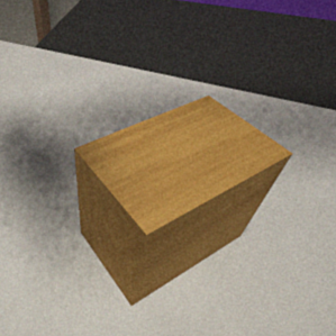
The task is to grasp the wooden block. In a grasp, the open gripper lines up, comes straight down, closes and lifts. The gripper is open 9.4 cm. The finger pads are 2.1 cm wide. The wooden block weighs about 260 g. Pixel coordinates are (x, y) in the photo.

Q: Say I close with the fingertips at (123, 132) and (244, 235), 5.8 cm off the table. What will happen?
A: It's held firmly, and lifts cleanly.
